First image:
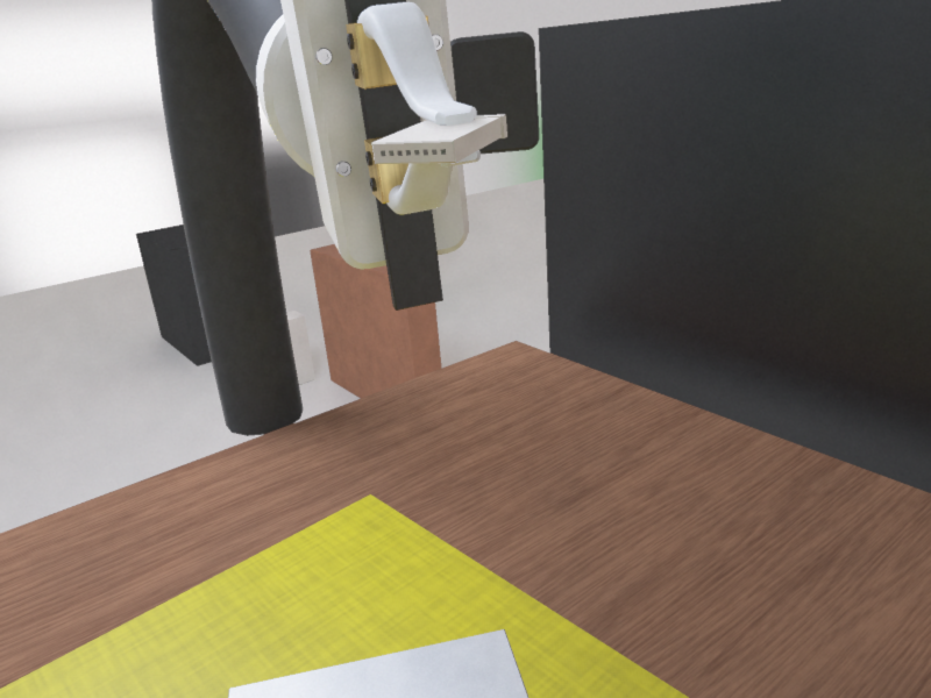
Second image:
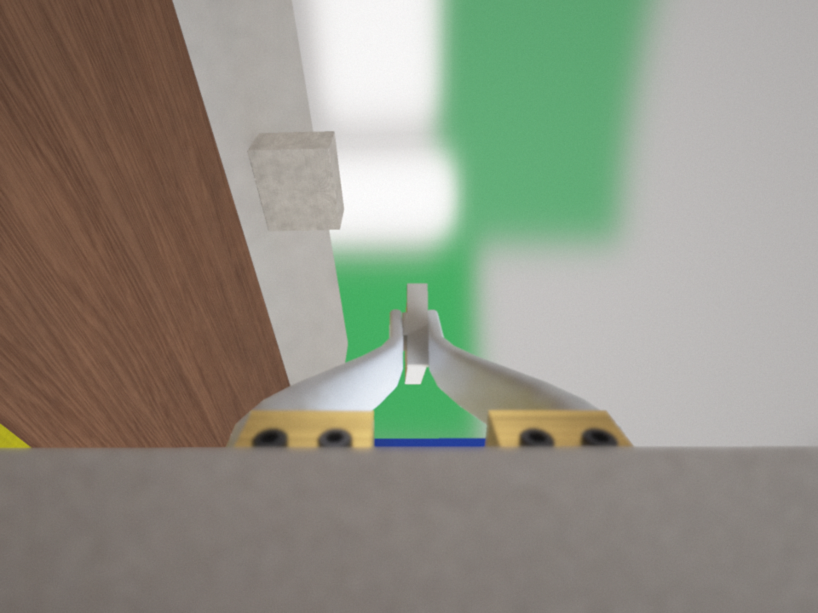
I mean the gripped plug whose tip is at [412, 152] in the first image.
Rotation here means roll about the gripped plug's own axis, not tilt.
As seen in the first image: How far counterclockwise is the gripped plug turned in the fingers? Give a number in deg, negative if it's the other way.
0
